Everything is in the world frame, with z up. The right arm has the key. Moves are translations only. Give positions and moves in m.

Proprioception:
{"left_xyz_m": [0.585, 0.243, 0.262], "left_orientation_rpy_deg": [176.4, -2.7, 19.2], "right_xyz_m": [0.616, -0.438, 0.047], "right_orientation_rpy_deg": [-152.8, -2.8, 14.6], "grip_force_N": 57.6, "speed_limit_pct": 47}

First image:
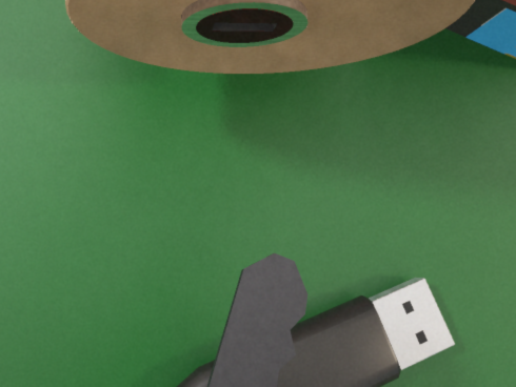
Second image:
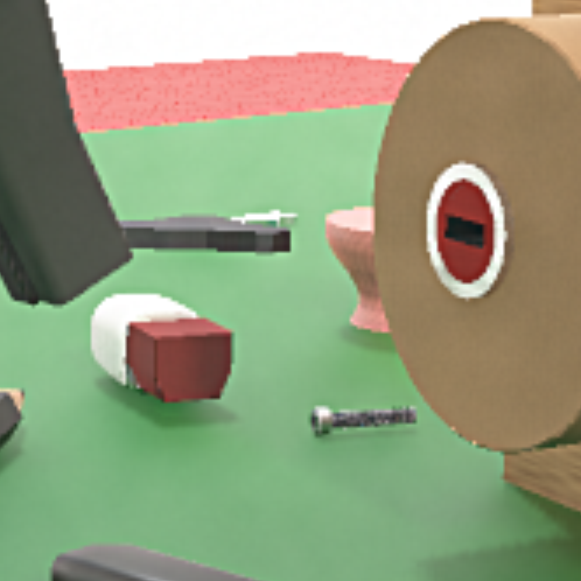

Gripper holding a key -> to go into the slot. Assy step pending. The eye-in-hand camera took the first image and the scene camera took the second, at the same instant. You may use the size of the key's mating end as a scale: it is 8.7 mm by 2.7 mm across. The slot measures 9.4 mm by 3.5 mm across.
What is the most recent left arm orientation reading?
[176.4, -2.7, 19.2]
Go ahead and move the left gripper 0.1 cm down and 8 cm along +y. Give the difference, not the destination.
[0.000, 0.080, -0.001]
